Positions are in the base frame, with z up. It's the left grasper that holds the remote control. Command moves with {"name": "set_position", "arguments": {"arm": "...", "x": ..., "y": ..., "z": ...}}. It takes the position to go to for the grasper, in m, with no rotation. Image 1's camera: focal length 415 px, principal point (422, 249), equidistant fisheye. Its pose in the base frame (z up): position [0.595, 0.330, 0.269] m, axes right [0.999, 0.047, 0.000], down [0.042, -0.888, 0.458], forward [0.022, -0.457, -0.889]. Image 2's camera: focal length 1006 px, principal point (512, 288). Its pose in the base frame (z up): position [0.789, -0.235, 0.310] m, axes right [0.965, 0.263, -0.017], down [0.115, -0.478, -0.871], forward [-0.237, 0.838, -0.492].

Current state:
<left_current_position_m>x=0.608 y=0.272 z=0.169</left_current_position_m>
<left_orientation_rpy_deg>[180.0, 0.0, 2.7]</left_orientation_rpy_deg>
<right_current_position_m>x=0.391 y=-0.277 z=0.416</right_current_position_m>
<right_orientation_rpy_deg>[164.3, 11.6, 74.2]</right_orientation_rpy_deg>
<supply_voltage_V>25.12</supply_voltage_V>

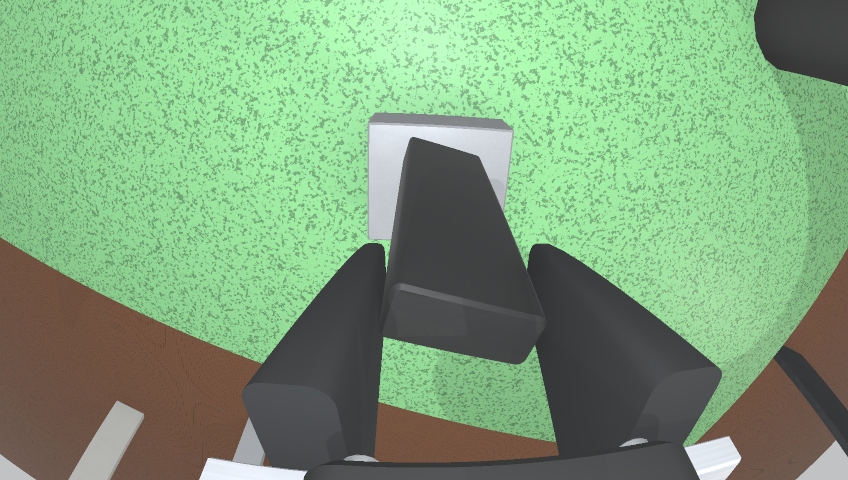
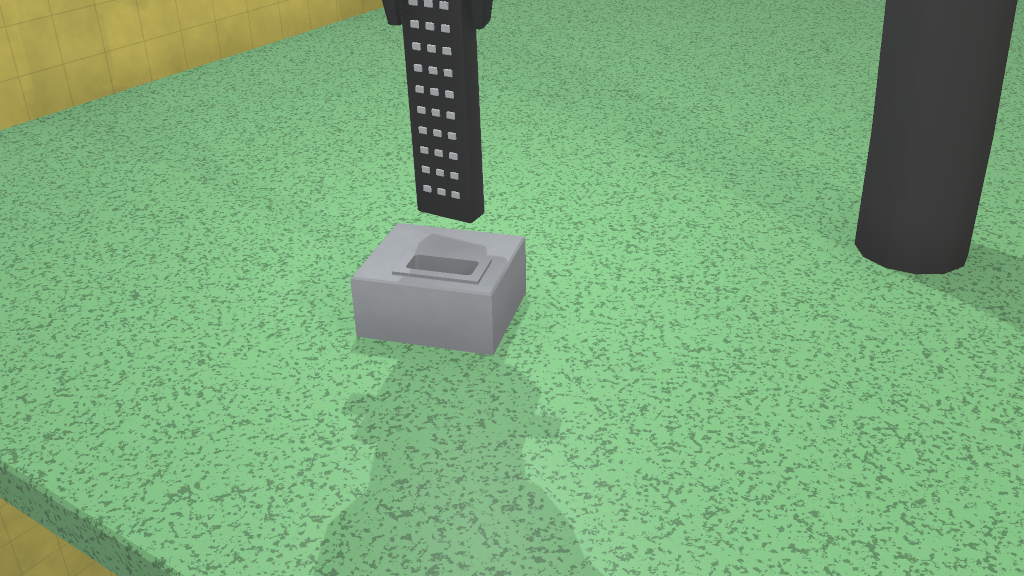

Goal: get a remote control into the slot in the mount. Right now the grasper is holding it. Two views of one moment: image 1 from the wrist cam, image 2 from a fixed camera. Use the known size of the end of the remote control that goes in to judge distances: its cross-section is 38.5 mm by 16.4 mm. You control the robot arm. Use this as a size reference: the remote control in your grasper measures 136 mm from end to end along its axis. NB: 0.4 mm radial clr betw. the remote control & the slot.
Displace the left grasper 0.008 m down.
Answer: {"name": "set_position", "arguments": {"arm": "left", "x": 0.608, "y": 0.272, "z": 0.161}}
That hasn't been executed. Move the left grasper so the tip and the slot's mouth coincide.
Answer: {"name": "set_position", "arguments": {"arm": "left", "x": 0.614, "y": 0.237, "z": 0.153}}
